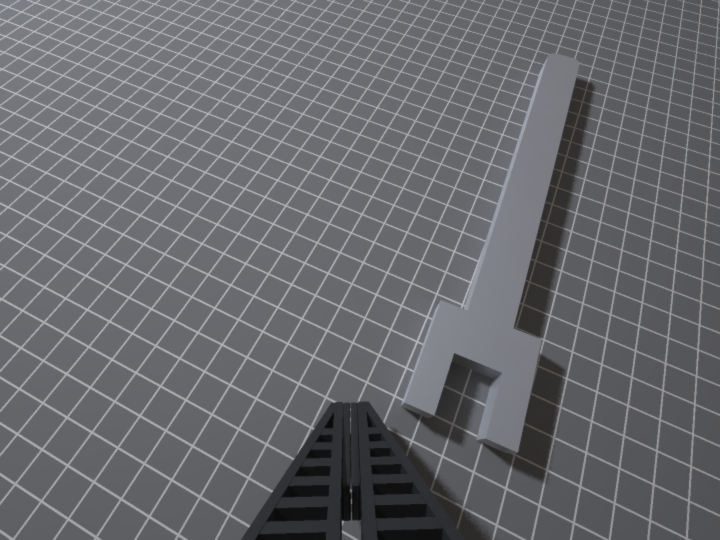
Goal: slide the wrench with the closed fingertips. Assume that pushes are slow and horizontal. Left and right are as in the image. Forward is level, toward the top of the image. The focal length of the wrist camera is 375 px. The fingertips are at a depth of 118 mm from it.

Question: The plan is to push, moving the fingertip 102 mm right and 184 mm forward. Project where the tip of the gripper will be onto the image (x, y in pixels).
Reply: (544, 51)

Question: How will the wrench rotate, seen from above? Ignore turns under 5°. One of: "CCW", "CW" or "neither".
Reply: neither
